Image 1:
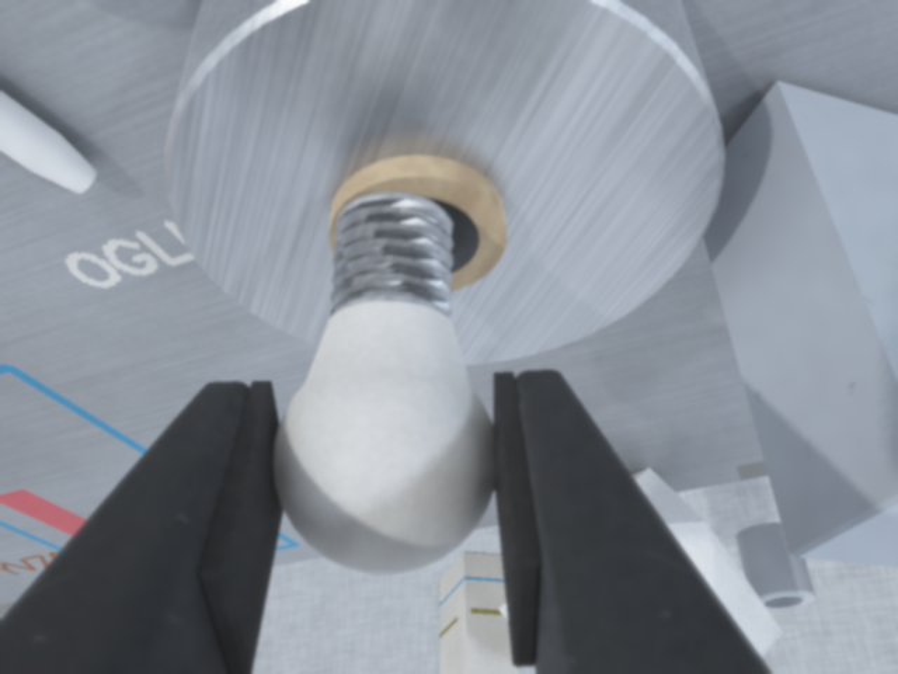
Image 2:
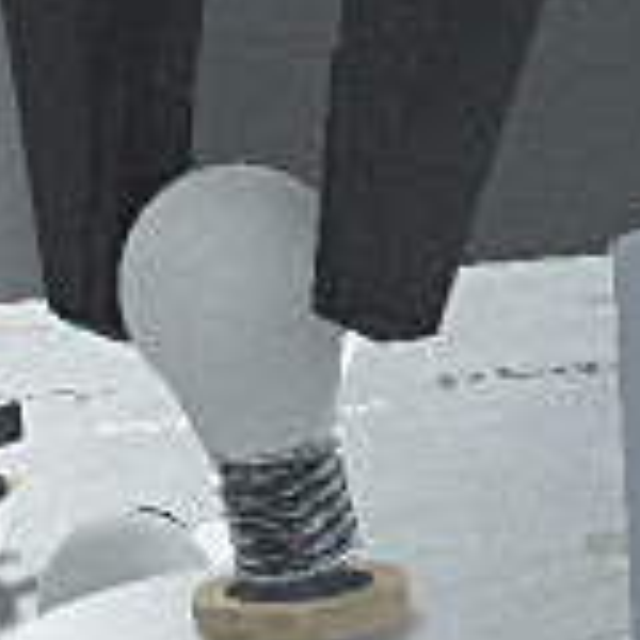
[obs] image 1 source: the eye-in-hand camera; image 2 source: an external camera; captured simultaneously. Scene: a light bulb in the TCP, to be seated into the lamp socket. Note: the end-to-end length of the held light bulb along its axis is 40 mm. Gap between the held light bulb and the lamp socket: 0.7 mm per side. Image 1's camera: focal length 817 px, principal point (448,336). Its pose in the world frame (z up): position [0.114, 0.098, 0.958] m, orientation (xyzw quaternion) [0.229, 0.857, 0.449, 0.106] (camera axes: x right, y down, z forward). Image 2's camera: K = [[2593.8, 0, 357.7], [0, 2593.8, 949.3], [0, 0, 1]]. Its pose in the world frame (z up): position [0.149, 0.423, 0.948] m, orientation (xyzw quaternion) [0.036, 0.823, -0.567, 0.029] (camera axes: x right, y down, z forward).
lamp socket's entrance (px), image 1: (418,241)
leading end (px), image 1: (394,222)
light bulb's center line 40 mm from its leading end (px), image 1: (383,568)
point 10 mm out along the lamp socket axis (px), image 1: (418,305)
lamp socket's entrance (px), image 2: (299,585)
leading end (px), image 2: (298,560)
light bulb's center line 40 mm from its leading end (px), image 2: (213,174)
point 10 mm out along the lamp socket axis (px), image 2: (289,487)
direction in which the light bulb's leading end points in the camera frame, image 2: [0.19, 0.85, 0.49]
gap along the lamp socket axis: 1.3 mm
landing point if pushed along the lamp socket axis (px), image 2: (299,572)
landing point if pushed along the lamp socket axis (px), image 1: (394,214)
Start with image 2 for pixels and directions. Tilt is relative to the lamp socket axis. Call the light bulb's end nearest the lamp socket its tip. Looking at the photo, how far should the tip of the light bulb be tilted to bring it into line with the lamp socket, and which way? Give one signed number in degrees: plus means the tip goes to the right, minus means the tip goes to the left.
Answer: -6°
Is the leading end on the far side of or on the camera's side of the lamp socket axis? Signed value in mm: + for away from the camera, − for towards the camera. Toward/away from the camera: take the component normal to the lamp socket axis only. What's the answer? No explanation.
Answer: 5.7
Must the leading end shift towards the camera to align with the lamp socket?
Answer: yes
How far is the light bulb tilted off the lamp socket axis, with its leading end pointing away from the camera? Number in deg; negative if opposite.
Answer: 9
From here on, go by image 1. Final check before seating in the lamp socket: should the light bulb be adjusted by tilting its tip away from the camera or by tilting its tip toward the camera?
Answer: It should be adjusted by tilting its tip 11° away from the camera.
